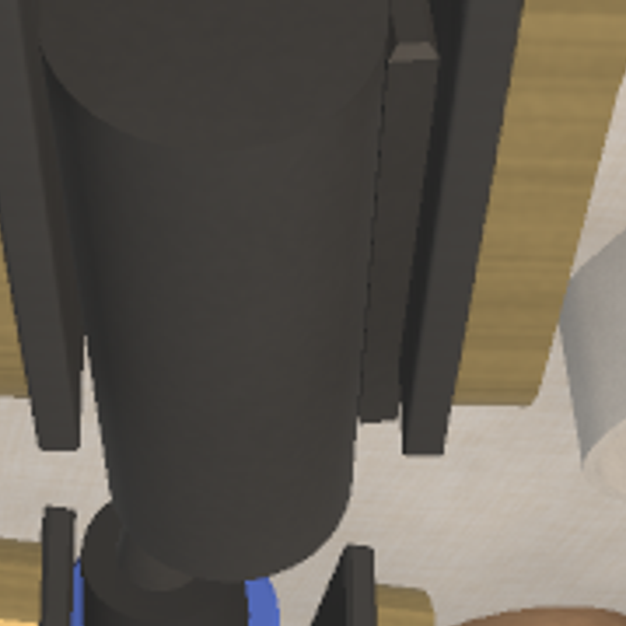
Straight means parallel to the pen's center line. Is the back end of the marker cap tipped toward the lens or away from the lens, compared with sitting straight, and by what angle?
Toward the lens, 2.2°
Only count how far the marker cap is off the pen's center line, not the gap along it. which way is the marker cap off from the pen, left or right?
right
